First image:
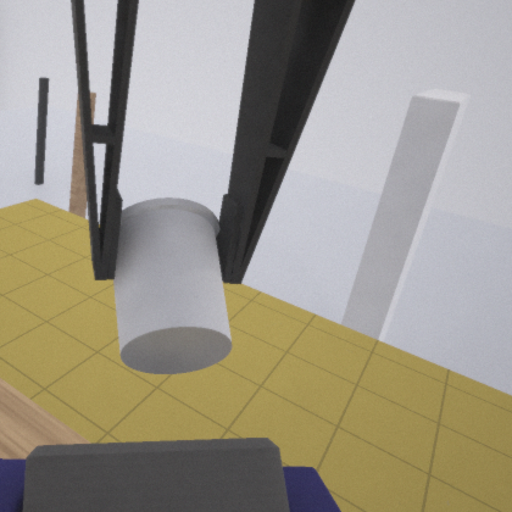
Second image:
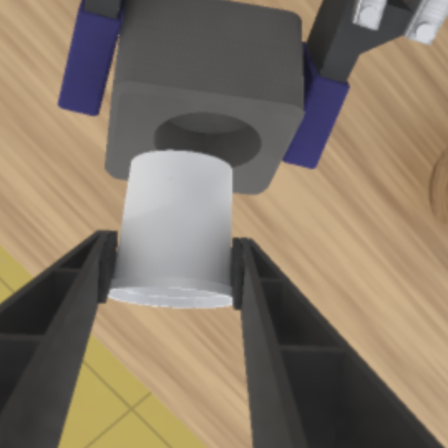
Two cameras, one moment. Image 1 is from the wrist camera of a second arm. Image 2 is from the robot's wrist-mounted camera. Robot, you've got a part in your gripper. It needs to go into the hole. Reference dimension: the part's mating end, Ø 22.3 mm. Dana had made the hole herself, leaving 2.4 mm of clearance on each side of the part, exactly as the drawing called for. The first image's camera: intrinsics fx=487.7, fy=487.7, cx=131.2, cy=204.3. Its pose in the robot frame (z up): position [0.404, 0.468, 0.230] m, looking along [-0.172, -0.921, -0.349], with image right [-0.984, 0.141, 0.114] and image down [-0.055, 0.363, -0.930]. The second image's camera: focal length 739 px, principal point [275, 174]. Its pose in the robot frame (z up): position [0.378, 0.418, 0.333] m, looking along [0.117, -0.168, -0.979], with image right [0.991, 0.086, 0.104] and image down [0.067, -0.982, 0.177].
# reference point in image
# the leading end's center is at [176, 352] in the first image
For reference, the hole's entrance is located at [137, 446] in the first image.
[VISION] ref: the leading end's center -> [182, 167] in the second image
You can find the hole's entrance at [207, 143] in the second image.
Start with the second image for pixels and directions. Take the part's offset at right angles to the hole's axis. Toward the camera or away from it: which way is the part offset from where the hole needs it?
Toward
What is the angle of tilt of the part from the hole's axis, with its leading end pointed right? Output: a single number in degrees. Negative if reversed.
+0.8
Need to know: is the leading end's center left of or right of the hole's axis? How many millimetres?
Left, 5.6 mm
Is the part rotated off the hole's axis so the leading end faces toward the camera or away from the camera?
Toward
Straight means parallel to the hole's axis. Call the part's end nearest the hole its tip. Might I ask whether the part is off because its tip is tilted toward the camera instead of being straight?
Yes
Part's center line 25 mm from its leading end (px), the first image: [163, 250]
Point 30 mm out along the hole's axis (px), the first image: [132, 305]
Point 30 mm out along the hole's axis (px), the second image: [201, 253]
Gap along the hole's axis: 15.9 mm
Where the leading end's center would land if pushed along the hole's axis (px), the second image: [186, 108]
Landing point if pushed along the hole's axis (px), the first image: [183, 441]
